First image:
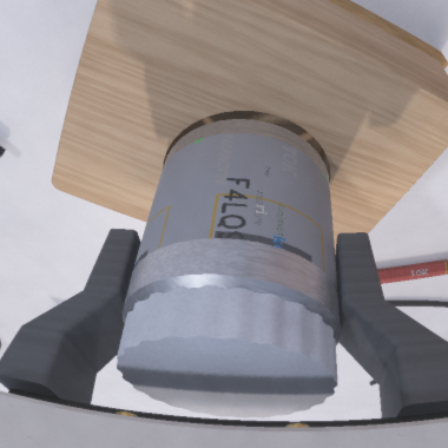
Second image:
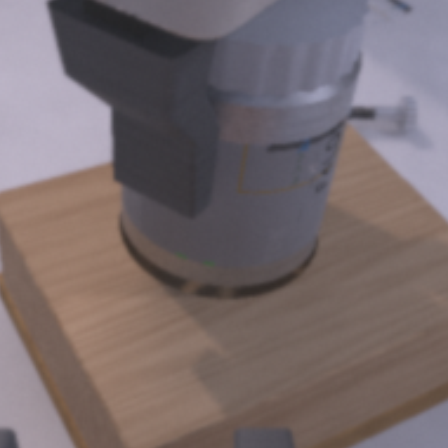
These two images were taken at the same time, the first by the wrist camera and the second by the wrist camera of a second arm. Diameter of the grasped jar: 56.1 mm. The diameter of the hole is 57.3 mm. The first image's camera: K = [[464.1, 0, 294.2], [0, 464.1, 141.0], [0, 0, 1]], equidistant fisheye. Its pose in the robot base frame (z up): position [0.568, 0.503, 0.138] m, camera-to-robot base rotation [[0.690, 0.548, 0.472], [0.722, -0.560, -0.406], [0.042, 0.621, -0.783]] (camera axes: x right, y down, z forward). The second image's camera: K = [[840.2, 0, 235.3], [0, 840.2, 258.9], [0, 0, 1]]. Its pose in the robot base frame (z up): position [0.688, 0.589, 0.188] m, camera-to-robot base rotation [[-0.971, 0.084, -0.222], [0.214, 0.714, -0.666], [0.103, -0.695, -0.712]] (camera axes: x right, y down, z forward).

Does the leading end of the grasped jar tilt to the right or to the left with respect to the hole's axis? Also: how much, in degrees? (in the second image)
left, 1°
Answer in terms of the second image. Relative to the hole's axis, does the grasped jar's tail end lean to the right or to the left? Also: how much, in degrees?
right, 1°
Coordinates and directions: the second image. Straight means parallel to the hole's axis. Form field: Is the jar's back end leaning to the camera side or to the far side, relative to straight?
The back end leans 2° to the far side.
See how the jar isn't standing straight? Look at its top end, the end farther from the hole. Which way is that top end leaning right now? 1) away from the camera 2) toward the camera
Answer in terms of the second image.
1
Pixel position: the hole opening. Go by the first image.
(246, 180)
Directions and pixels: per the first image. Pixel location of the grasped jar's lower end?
(245, 183)
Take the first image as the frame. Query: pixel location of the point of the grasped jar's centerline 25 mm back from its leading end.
(239, 240)
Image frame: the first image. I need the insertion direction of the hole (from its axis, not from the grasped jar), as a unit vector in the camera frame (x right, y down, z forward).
[-0.04, -0.62, 0.78]
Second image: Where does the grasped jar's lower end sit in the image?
(219, 220)
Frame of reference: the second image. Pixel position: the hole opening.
(219, 224)
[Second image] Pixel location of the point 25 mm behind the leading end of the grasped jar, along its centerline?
(230, 149)
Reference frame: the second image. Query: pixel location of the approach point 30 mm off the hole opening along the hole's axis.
(230, 140)
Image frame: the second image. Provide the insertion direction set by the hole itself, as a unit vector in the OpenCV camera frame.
[-0.10, 0.69, 0.71]
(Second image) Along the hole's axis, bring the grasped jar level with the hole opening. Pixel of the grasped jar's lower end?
(219, 223)
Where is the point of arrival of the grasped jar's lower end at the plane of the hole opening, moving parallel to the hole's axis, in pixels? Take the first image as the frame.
(246, 180)
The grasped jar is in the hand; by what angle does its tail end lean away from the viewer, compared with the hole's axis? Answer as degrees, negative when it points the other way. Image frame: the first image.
0
